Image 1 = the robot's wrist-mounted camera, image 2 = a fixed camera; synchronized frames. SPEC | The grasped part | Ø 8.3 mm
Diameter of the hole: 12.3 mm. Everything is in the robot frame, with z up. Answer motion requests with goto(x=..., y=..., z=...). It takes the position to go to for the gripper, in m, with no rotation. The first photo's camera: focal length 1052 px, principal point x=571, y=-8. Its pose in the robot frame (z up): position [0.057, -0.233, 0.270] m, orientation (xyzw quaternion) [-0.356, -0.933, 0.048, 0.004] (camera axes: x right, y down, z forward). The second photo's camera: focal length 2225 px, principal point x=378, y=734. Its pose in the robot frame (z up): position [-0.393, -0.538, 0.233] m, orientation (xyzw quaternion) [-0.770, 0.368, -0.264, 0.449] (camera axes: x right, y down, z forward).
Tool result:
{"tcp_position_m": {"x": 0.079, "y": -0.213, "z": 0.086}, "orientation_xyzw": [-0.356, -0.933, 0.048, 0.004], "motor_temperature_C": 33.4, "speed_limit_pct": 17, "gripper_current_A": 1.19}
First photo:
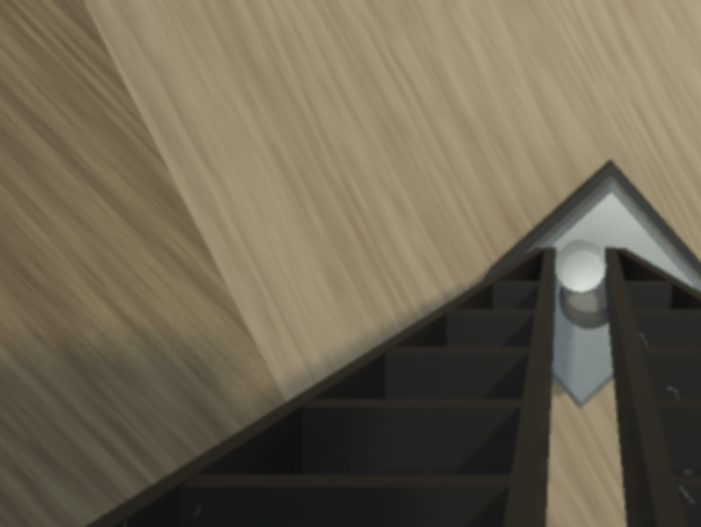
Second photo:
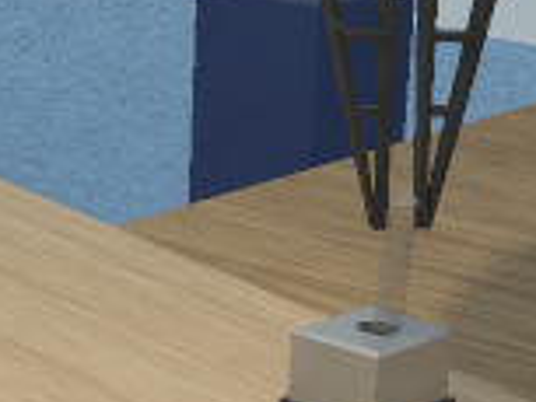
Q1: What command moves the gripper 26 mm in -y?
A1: goto(x=0.079, y=-0.239, z=0.086)
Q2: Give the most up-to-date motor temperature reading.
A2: 33.4 C
